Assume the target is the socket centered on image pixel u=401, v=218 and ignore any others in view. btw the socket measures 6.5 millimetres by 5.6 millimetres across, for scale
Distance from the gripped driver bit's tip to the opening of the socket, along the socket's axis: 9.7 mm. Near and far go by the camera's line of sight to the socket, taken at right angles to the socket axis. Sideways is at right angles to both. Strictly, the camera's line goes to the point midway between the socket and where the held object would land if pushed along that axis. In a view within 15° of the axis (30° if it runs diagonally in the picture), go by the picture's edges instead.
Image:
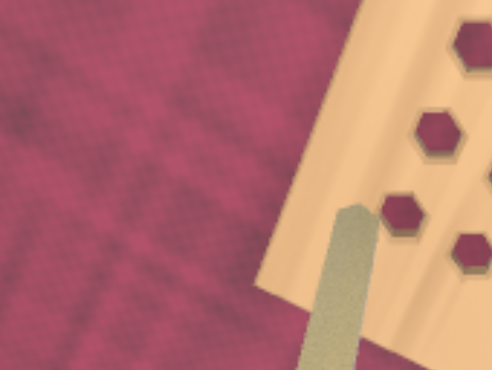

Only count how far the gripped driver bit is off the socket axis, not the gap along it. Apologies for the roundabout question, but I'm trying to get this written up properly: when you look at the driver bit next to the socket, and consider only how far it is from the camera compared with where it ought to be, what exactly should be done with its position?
Move it farther from the camera
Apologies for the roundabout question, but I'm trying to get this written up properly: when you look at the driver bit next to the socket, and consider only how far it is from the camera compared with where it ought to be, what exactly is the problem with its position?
It's too close to the camera
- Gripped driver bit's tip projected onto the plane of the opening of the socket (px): (365,199)
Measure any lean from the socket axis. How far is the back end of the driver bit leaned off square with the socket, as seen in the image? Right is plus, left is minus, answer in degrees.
2°
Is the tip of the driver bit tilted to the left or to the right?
The tip is tilted to the left.
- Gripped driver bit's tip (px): (357,225)
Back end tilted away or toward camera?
away
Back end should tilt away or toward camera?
toward
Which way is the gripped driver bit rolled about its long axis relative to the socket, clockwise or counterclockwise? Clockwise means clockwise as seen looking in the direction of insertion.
Counterclockwise
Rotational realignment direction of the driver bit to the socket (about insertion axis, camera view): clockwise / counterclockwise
clockwise
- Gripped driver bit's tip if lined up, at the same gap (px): (395,244)
